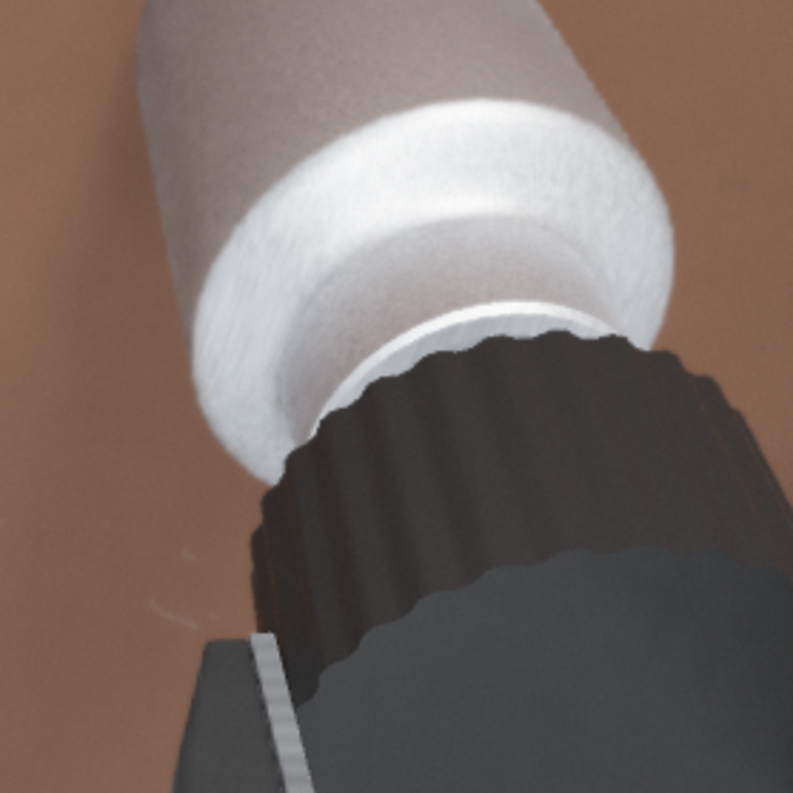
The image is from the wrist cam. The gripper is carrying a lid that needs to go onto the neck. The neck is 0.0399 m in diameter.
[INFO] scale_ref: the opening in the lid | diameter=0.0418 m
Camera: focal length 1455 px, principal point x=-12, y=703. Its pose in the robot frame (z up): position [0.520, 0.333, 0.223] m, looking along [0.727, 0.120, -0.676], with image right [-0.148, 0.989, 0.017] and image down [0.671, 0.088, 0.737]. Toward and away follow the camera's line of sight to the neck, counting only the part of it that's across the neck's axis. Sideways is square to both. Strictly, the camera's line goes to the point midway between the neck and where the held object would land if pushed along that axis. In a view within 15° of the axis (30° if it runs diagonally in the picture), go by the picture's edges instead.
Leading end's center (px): x=495, y=540
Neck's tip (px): x=476, y=455
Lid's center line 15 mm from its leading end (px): x=528, y=649
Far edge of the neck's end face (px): x=516, y=560
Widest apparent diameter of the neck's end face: 348 px
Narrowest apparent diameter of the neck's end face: 243 px
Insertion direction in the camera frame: [-0.02, -0.74, 0.68]
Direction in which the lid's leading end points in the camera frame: [0.03, -0.73, 0.68]
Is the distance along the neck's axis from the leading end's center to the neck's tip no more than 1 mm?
No
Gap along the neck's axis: 30 mm
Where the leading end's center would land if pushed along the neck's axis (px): x=427, y=363
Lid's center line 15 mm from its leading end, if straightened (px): x=537, y=650
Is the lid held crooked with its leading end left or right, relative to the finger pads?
Right
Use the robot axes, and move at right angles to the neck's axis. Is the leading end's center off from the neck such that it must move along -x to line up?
No
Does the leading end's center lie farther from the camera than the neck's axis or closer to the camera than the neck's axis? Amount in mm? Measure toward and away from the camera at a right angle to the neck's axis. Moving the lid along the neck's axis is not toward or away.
15 mm closer
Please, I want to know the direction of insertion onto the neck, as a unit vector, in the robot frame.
[0.00, 0.00, -1.00]
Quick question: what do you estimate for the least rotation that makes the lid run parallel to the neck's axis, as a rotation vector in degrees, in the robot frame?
[-3, 0, 0]
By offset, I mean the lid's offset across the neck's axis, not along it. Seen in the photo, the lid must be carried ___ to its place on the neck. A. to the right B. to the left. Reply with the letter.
A
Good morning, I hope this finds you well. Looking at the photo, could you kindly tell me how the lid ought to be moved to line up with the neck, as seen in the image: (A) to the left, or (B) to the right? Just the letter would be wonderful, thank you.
B
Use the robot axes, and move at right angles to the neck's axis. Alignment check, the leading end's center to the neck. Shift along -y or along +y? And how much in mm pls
10 mm +y
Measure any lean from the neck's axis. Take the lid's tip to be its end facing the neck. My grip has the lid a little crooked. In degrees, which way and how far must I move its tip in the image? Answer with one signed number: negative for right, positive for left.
2.5°
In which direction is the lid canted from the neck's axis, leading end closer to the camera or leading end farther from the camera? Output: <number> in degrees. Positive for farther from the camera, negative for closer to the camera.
1.6
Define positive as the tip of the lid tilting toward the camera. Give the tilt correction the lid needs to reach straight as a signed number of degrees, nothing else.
1.6
